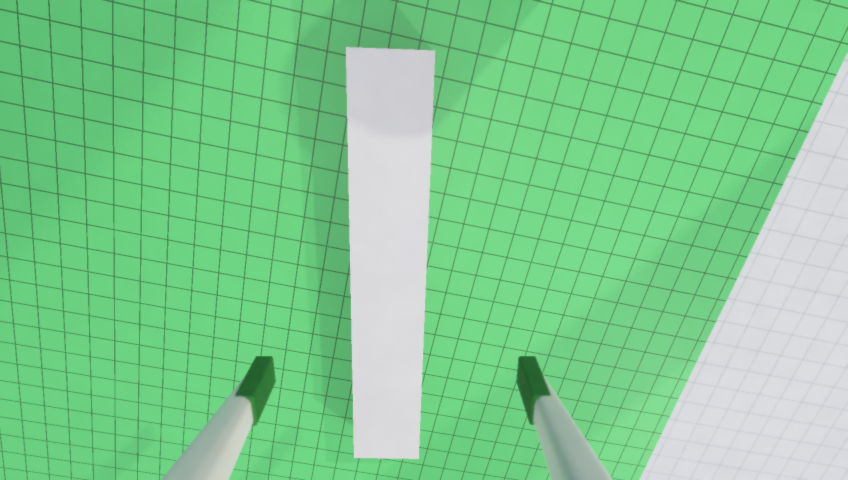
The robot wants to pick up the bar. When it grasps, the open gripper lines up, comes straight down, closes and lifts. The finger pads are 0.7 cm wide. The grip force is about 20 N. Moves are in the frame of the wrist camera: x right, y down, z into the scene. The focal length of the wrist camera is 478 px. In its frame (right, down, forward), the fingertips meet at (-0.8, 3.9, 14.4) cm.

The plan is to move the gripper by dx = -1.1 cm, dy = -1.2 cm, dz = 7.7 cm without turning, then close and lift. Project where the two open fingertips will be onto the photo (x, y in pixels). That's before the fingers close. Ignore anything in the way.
(303, 297) and (461, 298)

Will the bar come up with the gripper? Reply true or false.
false

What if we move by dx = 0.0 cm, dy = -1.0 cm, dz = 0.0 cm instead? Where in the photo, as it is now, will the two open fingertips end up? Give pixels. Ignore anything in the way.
(275, 334) and (516, 334)

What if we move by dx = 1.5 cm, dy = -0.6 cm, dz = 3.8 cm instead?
(345, 327) and (536, 327)

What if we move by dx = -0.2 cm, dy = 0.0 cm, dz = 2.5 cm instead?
(291, 349) and (497, 349)

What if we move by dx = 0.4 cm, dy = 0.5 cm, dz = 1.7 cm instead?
(301, 370) and (517, 369)

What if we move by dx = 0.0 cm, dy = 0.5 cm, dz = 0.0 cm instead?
(275, 385) and (516, 385)

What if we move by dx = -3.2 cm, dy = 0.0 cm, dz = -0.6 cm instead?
(156, 374) and (409, 374)

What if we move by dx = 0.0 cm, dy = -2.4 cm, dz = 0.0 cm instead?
(275, 289) and (516, 290)
